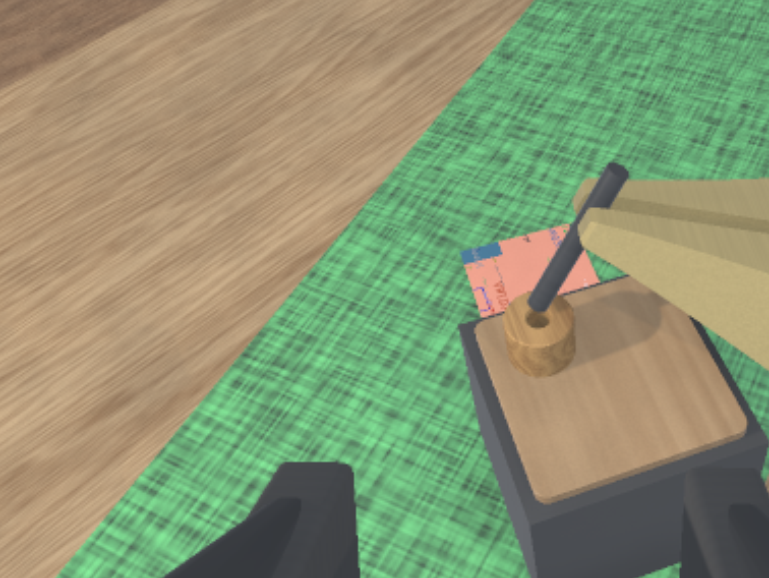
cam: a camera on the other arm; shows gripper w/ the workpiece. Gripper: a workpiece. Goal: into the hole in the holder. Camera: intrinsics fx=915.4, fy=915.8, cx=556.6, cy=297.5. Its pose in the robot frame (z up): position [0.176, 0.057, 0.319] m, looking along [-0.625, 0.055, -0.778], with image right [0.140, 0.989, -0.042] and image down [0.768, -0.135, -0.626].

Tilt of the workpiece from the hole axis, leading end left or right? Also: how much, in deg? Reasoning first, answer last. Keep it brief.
Leading end at (537, 304)
50 mm back along its center line: (613, 178)
If it were straight, that would be at (526, 186)
The difference has a component of 88.7 px right
At about 3.74 px/mm, that's 88.7 / 3.74 = 23.7 mm
Its tail end leans asin(23.7 / 50) = 28° that way, so its leading end points left
So: left, 28°
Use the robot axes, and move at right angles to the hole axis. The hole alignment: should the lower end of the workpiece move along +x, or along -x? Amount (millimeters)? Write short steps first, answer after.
Move right ≈ 0.0 mm, along [0.05, 1.00, 0.00]
Move to the far side ≈ -2.8 mm, along [-1.00, 0.05, 0.00]
x: 0.0 × 0.05 + -2.8 × -1.0 = 2.8 mm
So: +x, 2.8 mm
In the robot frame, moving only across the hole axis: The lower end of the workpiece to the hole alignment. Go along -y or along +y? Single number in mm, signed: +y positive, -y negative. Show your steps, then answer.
Move right ≈ 0.0 mm, along [0.05, 1.00, 0.00]
Move to the far side ≈ -2.8 mm, along [-1.00, 0.05, 0.00]
y: 0.0 × 1.0 + -2.8 × 0.05 = -0.1 mm
So: -0.1
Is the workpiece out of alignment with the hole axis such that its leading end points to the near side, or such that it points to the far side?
near side
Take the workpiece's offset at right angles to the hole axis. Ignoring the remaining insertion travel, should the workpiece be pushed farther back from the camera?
No.
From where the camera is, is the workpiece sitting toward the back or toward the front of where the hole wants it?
back
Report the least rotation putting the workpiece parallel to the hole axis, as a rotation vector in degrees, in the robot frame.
[29, 6, 0]
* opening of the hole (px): (538, 317)
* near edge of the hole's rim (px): (539, 326)
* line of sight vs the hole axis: 38°
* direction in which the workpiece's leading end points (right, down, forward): [-0.42, 0.69, 0.59]
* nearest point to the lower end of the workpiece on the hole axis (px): (538, 311)
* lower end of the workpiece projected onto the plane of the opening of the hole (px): (537, 310)
